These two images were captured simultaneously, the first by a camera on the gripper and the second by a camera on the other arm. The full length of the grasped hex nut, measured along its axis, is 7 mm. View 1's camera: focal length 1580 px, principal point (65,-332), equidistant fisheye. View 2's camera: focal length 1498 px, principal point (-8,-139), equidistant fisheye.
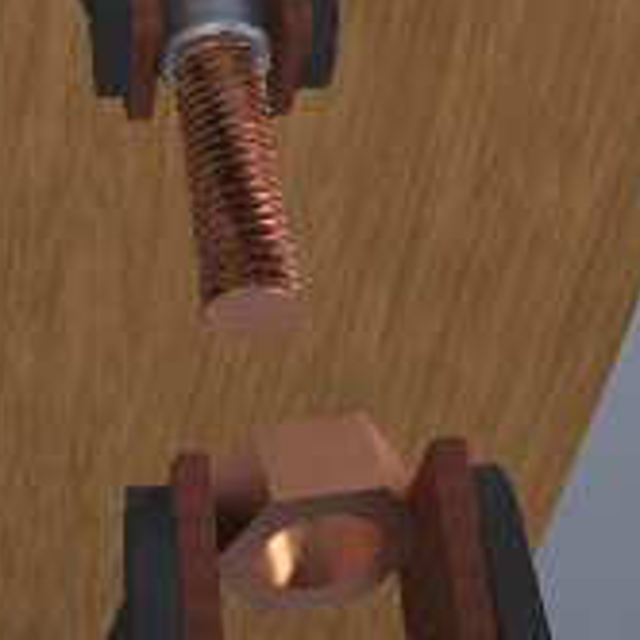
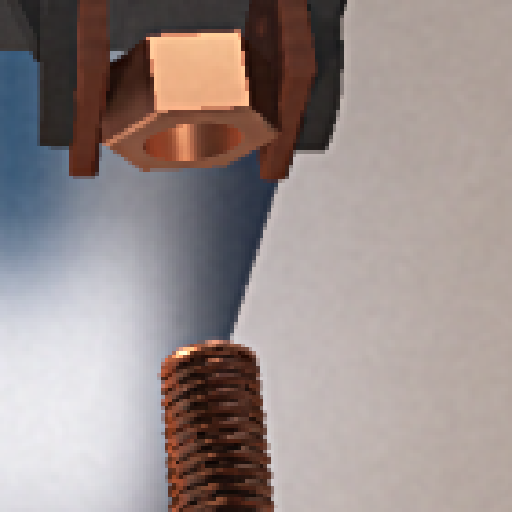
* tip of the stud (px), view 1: (253,315)
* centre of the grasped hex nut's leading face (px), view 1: (299,477)
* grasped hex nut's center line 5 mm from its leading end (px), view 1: (315,533)
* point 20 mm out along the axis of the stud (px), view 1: (285,550)
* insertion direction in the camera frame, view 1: [-0.05, -0.59, 0.81]
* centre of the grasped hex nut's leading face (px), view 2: (193,142)
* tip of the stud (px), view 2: (208,363)
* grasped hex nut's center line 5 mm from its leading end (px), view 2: (186,87)
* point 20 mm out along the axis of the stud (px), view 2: (188,160)
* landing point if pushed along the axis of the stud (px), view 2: (211,323)
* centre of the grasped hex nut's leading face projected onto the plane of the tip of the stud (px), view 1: (269,272)

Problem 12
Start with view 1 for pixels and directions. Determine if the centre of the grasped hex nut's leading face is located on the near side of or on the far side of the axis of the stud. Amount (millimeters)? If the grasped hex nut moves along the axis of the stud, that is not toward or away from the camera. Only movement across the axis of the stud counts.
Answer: 6.2 mm to the near side

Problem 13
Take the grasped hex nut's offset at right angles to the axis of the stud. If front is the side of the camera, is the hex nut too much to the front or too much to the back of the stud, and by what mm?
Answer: Too much to the front, 6.2 mm.

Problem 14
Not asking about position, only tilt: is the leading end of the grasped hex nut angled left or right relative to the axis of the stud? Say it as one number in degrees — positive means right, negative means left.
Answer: -5

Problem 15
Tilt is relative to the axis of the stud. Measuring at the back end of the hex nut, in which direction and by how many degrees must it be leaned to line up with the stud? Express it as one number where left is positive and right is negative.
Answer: +5°

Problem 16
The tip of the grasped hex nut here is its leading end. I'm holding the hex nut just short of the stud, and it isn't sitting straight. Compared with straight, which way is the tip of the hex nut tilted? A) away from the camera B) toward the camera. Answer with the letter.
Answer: A

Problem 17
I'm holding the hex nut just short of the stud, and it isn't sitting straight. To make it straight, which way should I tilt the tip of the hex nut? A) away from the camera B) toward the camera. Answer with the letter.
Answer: B
